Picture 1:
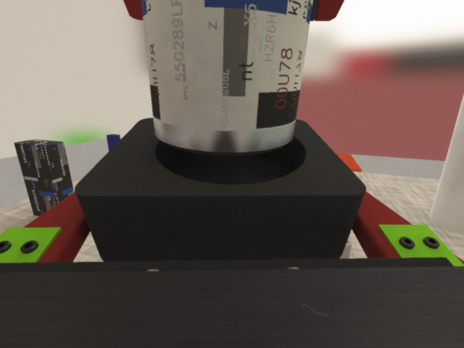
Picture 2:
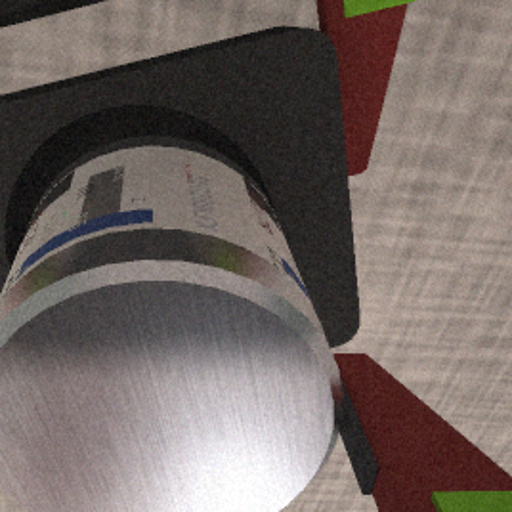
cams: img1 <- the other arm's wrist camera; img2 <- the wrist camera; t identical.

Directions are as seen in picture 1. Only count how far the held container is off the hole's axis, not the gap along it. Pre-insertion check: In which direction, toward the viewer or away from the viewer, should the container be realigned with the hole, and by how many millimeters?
Toward the viewer, 2.2 mm
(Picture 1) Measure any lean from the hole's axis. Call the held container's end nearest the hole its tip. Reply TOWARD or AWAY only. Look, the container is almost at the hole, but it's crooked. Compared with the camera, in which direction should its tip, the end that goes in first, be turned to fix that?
AWAY
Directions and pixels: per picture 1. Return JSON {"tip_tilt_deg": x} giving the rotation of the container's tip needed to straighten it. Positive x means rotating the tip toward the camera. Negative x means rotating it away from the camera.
{"tip_tilt_deg": -6}
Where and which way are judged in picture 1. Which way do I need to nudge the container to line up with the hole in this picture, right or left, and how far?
Right, 2.9 mm
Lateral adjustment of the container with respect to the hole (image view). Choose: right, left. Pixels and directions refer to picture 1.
Right
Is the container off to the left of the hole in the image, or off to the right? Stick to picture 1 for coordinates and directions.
It's off to the left.
